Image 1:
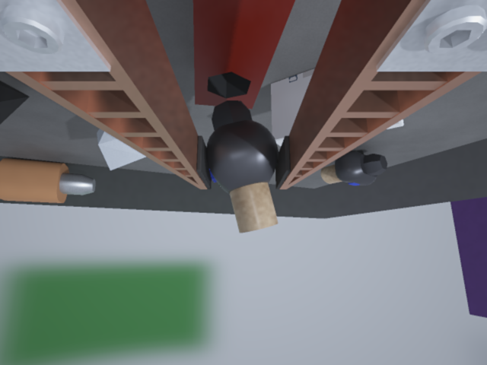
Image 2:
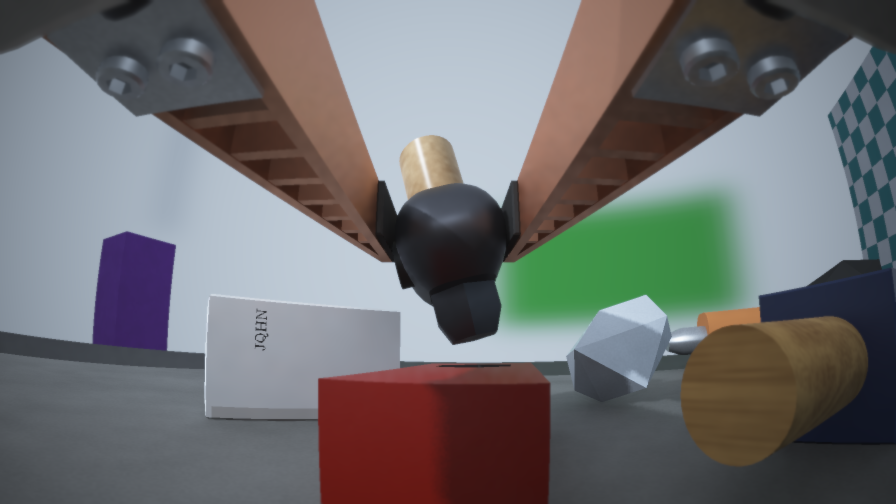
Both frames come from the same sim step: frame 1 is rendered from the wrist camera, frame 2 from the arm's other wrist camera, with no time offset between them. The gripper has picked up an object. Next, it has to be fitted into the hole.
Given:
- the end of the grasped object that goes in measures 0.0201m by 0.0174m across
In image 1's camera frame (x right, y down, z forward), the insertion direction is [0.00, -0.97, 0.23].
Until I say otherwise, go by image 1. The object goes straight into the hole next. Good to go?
No. Swing the object's rear end 14.3° to the left and 4.8° toward the viewer, pivoting on its tip. Roll it 9.3° clockwise, as seen from its rear end. Move the object 5.4 mm toward the viewer. Then push it straight in.
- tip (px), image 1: (227, 106)
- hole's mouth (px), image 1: (228, 86)
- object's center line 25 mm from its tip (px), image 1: (241, 158)
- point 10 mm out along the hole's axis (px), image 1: (228, 106)
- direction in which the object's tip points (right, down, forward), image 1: [-0.24, -0.96, 0.12]
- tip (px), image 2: (474, 338)
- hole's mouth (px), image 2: (474, 365)
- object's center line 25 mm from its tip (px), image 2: (451, 253)
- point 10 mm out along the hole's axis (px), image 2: (474, 327)
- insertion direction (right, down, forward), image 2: [0.00, 0.97, -0.23]
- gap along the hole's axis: 7.3 mm
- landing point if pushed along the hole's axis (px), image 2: (474, 365)
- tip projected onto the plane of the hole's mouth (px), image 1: (228, 92)
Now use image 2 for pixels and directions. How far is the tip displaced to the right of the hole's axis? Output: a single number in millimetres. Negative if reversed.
0.1
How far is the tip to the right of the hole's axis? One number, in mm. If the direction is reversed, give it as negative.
0.1
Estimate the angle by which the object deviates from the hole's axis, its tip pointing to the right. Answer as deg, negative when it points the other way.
14.3
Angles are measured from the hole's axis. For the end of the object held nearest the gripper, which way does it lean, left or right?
left
